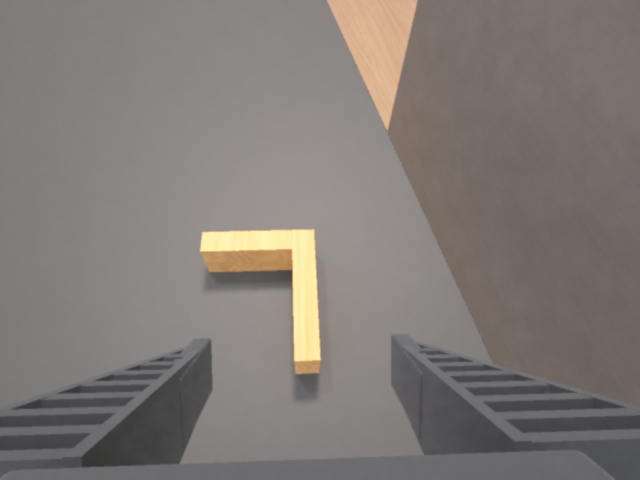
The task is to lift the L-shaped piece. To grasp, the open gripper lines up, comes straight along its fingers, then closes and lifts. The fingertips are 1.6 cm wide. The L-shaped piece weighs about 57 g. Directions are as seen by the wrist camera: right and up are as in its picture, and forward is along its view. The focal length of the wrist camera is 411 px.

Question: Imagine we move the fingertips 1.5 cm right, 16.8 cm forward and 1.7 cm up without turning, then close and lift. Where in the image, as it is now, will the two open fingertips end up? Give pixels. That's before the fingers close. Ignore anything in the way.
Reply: (290, 276) and (373, 274)

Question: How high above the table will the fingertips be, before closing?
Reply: 1.8 cm

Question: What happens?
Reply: It's held firmly, and lifts cleanly.

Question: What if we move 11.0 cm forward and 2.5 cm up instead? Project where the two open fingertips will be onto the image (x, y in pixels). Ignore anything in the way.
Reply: (258, 271) and (360, 269)

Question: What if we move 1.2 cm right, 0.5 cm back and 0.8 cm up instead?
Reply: (242, 345) and (426, 341)

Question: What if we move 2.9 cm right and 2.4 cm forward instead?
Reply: (297, 347) and (449, 343)

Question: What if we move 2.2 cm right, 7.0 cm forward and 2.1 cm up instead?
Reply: (289, 283) and (410, 281)
